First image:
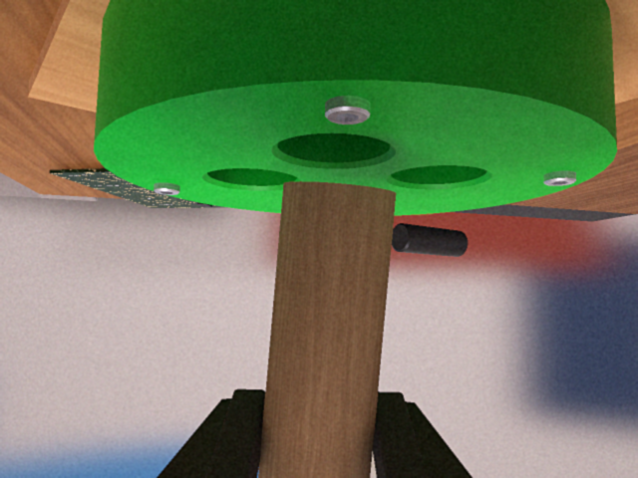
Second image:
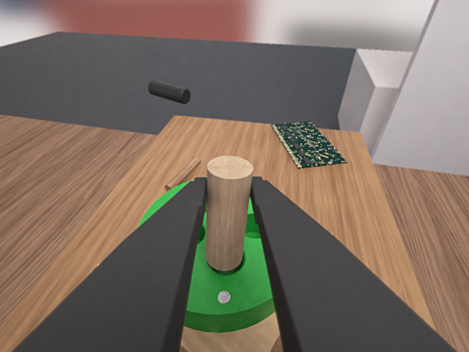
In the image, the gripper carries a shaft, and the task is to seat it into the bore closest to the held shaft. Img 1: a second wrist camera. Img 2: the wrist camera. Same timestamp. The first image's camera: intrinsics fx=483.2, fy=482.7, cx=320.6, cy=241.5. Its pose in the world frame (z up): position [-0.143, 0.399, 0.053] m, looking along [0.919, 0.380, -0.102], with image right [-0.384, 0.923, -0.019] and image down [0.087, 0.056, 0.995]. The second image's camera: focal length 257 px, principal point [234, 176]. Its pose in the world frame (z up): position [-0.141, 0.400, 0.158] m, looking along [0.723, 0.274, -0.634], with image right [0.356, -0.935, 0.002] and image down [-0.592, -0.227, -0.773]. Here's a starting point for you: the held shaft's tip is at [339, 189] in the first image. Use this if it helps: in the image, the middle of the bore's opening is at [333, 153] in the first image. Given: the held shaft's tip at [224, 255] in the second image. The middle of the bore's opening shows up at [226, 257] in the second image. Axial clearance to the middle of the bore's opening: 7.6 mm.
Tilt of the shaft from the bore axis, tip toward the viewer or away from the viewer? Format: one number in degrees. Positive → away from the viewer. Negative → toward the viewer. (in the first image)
-7

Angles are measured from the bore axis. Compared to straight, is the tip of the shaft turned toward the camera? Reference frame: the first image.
Yes

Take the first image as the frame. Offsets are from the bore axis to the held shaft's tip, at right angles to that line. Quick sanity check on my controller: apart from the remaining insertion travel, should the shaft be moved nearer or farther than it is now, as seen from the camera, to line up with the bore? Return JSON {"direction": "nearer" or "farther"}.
{"direction": "farther"}

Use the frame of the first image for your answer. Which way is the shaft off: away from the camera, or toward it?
toward

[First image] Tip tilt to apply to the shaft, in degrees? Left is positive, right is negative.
+4°
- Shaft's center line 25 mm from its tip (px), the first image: [327, 329]
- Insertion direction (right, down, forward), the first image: [0.02, -0.99, 0.10]
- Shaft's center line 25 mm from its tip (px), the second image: [226, 221]
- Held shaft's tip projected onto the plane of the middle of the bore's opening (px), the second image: [224, 263]
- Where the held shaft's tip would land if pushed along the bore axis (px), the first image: [340, 147]

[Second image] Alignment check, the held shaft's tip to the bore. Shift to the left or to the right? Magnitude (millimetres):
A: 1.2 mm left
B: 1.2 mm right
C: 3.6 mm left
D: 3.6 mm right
B

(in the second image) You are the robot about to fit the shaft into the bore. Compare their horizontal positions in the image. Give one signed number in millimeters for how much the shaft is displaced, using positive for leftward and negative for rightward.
+1.2 mm

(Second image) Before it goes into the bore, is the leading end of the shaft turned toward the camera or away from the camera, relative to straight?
toward

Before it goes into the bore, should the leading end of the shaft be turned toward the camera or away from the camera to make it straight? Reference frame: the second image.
away
